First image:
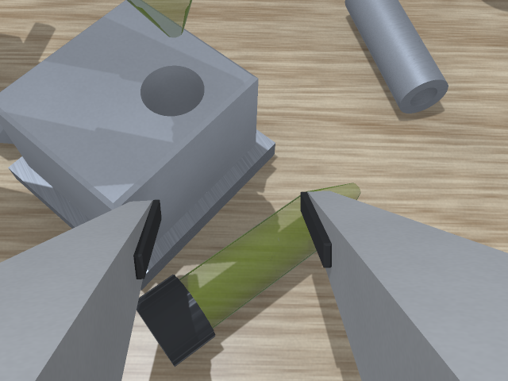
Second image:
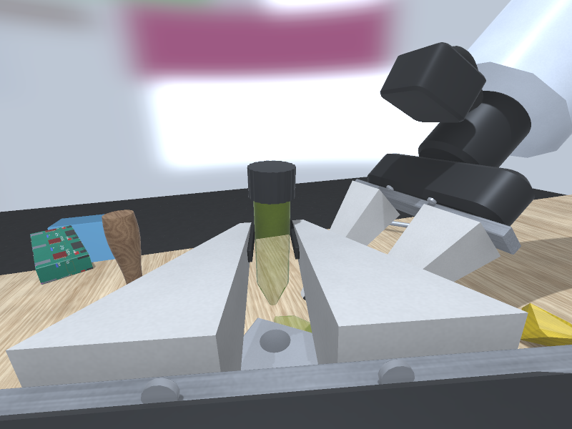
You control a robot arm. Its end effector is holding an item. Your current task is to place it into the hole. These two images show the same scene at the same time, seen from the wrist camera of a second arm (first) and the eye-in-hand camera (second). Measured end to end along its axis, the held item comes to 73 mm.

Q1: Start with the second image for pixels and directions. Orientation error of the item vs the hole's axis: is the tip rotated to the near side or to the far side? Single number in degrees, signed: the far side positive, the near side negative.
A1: +6

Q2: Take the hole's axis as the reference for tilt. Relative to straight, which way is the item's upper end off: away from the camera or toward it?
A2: Its upper end is off toward the camera.

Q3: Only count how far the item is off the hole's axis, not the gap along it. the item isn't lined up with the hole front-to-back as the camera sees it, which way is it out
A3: back, away from the camera

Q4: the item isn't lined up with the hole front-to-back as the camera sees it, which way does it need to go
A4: forward, toward the camera
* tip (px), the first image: [174, 30]
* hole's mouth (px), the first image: [172, 90]
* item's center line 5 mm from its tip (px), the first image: [169, 14]
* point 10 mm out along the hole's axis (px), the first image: [167, 64]
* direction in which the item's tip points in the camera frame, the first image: [0.08, 0.45, 0.89]
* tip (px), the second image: [273, 302]
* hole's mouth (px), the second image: [275, 340]
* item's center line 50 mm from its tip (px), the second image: [272, 216]
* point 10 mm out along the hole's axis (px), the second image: [274, 325]
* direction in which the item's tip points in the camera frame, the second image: [-0.01, 0.91, 0.42]
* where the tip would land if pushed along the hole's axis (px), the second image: [274, 336]
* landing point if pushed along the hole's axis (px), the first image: [183, 92]

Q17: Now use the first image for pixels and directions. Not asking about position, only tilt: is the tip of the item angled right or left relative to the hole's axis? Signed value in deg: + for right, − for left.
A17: +6

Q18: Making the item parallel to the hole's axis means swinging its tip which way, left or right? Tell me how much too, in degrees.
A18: left, 6°
